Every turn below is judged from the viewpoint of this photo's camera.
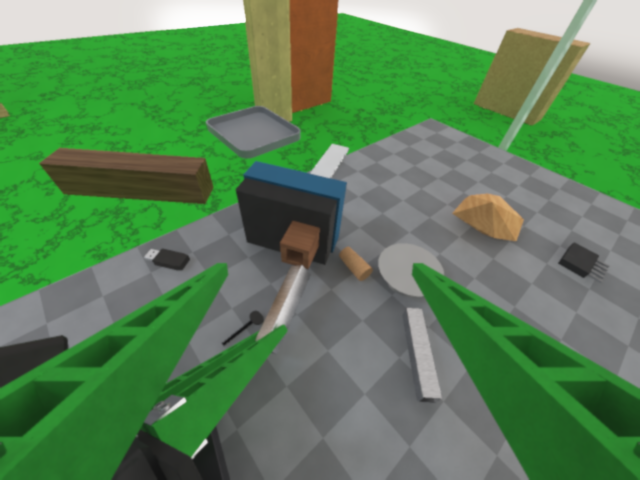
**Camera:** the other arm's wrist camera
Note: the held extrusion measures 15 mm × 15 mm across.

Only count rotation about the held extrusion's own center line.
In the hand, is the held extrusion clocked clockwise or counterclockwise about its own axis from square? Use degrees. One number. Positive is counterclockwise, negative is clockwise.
-7.1
